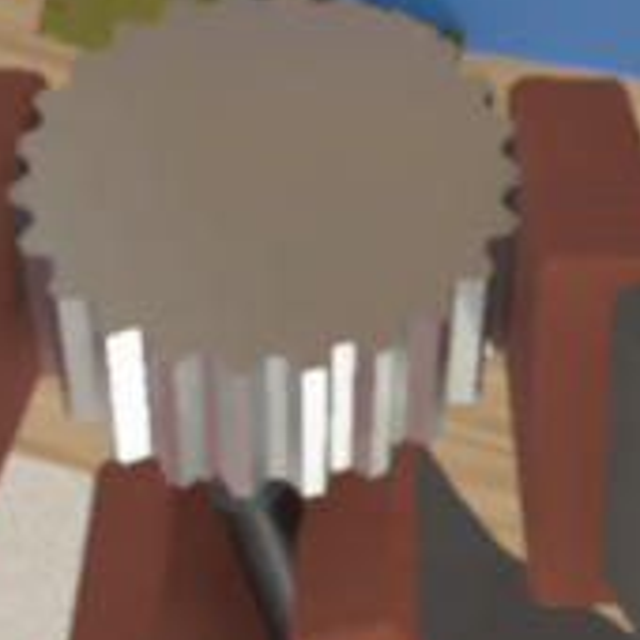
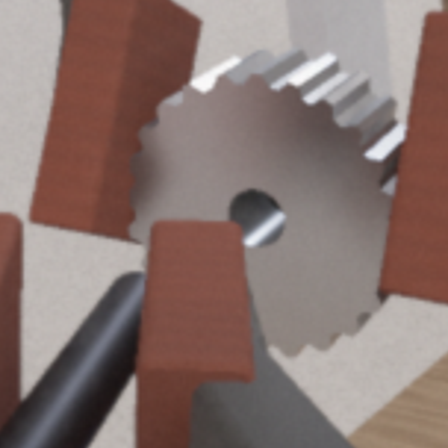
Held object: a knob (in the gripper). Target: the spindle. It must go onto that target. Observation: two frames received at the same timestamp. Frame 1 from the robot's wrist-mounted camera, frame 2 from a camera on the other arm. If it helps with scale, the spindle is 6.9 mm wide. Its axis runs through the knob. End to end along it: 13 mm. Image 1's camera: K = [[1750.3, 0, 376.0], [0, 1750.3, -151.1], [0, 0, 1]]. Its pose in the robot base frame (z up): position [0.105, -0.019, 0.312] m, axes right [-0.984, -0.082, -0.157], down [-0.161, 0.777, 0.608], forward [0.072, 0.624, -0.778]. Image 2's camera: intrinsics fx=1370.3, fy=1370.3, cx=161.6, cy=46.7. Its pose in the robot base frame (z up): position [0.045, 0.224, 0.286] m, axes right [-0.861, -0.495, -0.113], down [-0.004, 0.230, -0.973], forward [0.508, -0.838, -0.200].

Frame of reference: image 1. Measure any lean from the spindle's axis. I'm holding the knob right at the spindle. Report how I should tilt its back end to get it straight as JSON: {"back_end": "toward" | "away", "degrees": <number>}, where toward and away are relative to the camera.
{"back_end": "away", "degrees": 6.3}

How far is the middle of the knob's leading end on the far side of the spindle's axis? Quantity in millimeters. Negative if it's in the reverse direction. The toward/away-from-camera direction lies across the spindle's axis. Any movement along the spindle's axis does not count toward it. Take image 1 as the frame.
-3.9

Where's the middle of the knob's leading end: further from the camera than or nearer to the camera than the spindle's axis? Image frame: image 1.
Nearer

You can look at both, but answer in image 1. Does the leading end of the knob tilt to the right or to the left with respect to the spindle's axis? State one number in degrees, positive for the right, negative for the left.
-10.7

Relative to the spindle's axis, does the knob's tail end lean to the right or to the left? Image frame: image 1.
Right

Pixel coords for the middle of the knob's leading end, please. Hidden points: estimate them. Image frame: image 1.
[270, 280]

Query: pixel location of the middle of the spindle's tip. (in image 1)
[245, 464]

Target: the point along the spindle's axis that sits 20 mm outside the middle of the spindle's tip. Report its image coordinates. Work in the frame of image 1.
[186, 306]

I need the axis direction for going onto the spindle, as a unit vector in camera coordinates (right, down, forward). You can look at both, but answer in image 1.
[0.18, 0.80, 0.57]

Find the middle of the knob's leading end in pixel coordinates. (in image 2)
[256, 218]

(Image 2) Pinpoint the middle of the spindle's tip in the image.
[143, 297]

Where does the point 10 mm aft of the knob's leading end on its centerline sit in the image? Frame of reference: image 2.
[287, 191]

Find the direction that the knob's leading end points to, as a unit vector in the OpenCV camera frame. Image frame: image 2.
[-0.45, 0.22, -0.87]

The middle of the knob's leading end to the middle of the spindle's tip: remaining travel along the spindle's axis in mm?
23.5 mm

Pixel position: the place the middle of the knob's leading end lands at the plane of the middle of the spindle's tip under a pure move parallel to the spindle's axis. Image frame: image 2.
[214, 292]

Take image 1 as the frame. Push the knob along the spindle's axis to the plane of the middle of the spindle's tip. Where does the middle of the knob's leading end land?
[332, 471]

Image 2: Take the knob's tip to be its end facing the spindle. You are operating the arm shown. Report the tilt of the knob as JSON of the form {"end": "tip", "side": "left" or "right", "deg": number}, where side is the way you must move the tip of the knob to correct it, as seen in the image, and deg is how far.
{"end": "tip", "side": "right", "deg": 12.3}

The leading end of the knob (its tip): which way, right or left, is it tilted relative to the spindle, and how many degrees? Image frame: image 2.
Left, 12.3°
